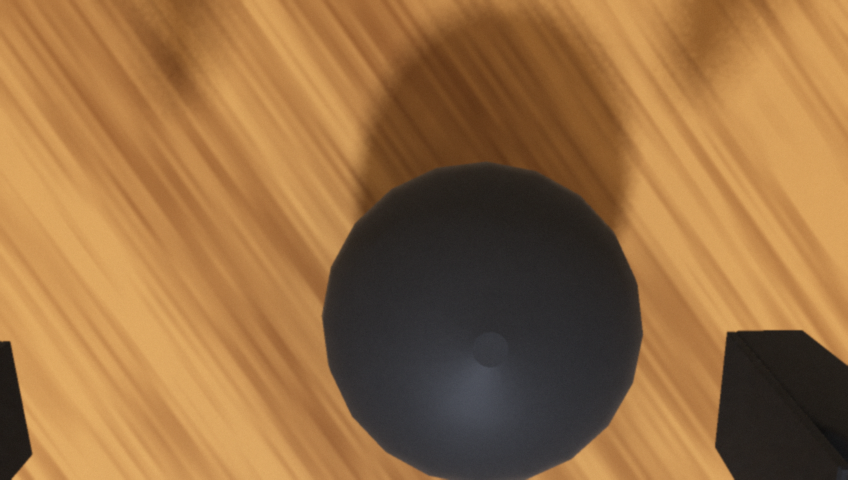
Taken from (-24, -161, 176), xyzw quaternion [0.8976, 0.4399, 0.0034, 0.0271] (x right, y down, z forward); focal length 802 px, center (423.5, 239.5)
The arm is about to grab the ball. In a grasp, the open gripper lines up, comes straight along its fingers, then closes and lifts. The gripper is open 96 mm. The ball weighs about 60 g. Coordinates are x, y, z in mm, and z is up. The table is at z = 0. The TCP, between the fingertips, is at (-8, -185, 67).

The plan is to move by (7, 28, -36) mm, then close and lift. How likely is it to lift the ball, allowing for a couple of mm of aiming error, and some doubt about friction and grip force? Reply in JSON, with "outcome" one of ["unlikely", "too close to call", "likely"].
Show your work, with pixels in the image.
Open fingertips: (266, 290) and (798, 282)
Their height above the table: 31 mm
Way in: clear.
The fingers overlap it by 28 mm from their tips.
Width at the pads: 57 mm
Once gripped, the pads press on it about 5° from head-on.
Weight: about 60 g
Center of mass: (480, 320)
The pads can hold that.
Answer: {"outcome": "likely"}

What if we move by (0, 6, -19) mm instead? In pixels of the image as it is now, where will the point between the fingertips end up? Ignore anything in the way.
(406, 344)

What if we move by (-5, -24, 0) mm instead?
(212, 470)

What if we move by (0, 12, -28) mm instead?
(438, 312)
